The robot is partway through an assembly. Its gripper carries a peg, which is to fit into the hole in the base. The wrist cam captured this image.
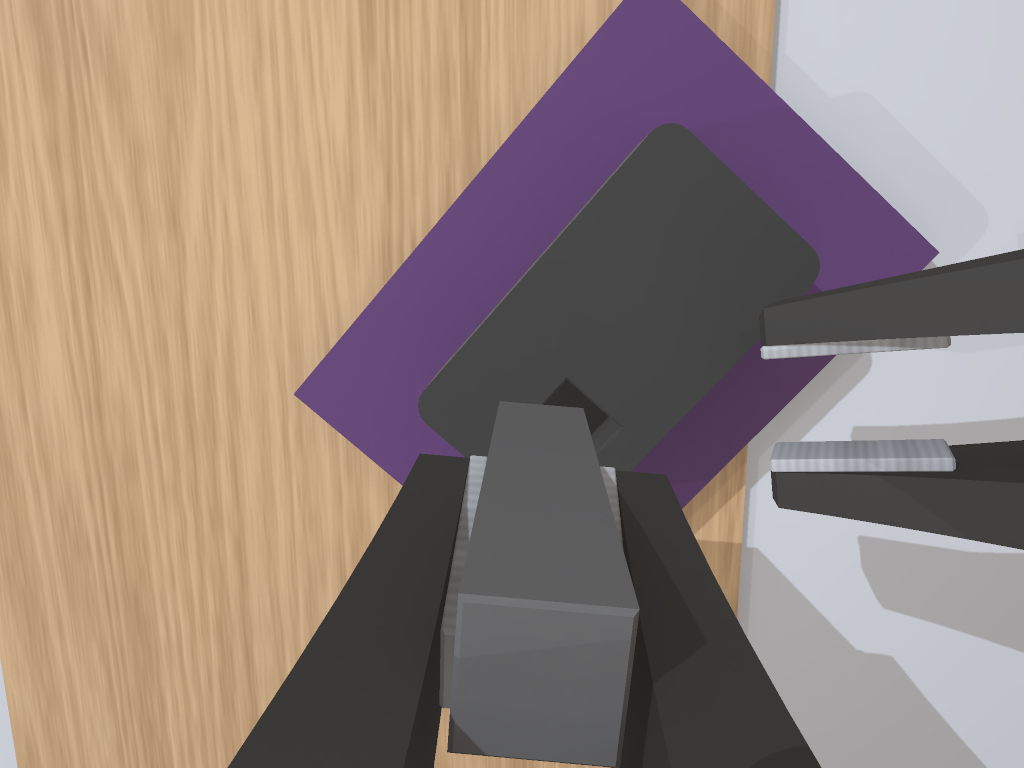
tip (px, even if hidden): [537, 444]
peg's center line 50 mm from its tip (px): [539, 568]
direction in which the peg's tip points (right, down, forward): [0.03, -0.20, 0.98]
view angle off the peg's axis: 16 deg
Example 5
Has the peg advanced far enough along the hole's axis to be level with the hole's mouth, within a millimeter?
no
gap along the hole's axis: 30.1 mm
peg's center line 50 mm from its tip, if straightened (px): [533, 569]
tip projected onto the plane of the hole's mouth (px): [539, 405]
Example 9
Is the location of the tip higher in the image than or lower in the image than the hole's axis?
higher
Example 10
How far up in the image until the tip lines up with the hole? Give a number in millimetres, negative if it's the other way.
-5.3
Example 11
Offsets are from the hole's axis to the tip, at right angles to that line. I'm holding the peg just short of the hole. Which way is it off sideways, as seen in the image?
Left.
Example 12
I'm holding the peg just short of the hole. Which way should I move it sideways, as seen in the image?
Right.
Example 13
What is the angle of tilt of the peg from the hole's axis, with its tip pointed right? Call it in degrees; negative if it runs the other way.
-1
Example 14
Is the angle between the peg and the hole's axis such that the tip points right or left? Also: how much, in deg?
left, 1 deg
